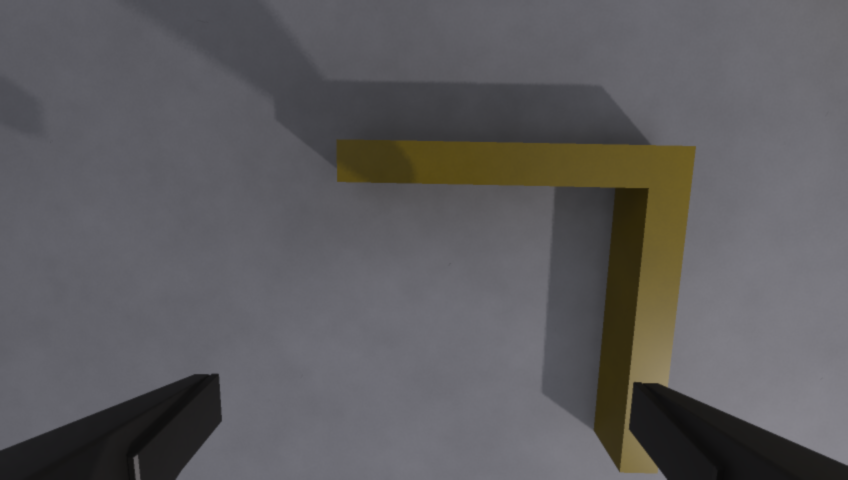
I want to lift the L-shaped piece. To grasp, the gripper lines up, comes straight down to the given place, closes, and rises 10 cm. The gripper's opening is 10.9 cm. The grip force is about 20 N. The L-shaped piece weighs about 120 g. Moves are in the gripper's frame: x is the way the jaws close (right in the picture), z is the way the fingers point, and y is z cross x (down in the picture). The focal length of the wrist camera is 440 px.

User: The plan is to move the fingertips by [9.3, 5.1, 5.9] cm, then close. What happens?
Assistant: The fingers miss it, and close on air.

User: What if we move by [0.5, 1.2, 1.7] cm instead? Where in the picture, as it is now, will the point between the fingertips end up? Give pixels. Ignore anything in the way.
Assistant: [441, 407]

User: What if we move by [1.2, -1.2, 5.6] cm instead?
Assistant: [456, 297]

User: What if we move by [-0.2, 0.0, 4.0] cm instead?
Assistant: [419, 340]

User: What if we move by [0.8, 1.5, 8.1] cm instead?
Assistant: [444, 338]
